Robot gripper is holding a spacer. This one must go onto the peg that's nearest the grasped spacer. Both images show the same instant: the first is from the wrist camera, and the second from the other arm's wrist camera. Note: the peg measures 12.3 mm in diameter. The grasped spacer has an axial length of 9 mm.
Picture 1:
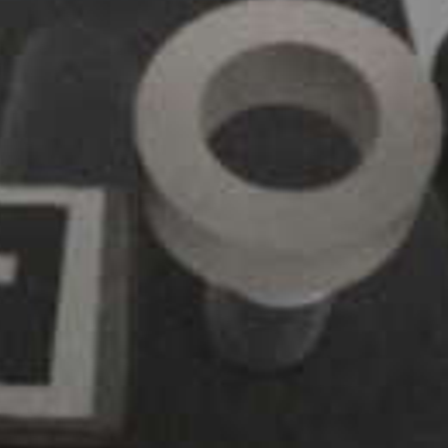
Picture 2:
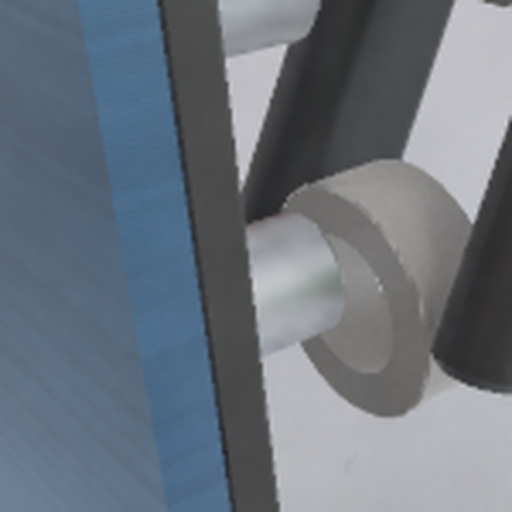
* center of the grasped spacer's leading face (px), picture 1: (281, 171)
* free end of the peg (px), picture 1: (283, 241)
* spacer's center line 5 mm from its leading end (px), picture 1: (285, 142)
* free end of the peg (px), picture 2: (314, 268)
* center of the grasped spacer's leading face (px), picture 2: (345, 304)
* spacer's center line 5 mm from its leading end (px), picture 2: (383, 287)
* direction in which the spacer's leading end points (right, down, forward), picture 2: [-0.71, 0.33, -0.62]
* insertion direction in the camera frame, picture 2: [-0.74, 0.31, -0.60]
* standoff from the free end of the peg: 3.4 mm
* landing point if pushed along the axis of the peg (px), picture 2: (317, 316)
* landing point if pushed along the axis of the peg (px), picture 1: (277, 189)

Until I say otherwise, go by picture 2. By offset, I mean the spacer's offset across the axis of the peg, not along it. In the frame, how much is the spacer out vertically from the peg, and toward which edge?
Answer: 4.6 mm, toward the bottom edge

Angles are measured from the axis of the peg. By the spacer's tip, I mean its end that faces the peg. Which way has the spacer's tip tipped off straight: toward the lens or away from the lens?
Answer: Toward the lens, by 2°.

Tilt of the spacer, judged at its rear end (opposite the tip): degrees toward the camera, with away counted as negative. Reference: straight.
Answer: -2°

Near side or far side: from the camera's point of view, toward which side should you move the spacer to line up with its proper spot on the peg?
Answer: Near side

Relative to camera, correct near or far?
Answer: Near

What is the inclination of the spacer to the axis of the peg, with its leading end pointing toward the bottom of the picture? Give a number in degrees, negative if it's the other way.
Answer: 1

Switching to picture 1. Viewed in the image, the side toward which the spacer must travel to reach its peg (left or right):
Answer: Right

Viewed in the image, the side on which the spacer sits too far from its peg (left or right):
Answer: Left
